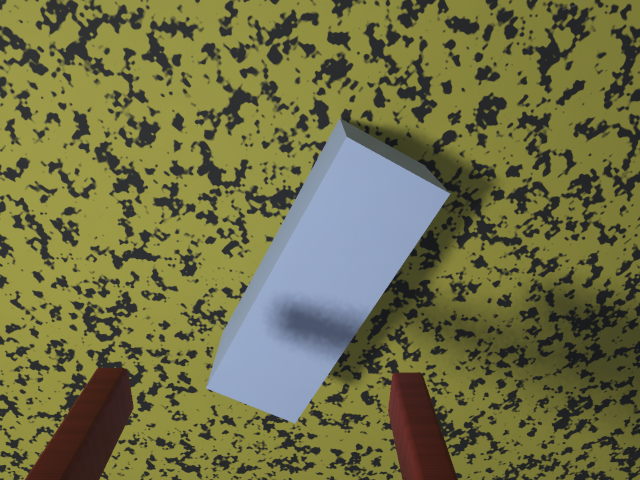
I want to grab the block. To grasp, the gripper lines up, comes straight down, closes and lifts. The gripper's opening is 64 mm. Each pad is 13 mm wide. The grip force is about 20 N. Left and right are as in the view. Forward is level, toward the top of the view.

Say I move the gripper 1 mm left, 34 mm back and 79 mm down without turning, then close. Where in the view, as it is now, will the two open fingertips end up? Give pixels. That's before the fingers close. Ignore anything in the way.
[206, 326] and [354, 328]

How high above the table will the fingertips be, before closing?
12 mm

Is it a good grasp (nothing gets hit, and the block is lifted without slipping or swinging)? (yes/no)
yes
